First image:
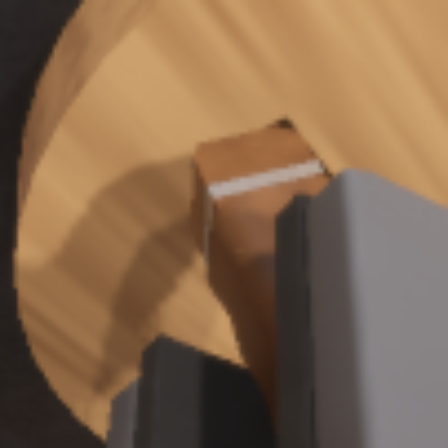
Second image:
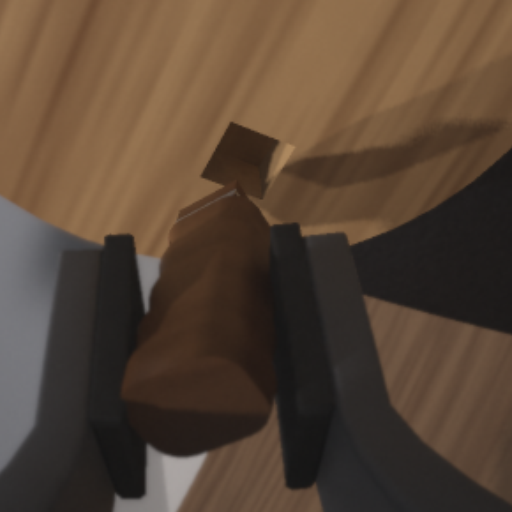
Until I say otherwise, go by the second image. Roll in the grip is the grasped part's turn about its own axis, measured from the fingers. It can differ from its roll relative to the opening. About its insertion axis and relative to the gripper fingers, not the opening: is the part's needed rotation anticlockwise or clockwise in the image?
clockwise
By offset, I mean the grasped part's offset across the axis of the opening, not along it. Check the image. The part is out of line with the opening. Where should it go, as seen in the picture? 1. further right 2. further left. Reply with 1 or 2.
1
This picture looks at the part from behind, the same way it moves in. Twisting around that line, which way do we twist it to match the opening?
Counterclockwise.
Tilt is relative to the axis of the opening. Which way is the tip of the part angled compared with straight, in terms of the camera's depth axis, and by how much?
Away from the camera, 13°
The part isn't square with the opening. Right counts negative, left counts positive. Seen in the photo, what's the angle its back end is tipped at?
4°
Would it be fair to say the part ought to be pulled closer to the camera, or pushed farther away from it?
pulled
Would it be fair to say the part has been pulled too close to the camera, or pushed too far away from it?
pushed
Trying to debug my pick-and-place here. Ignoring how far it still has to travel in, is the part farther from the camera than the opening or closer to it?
Farther
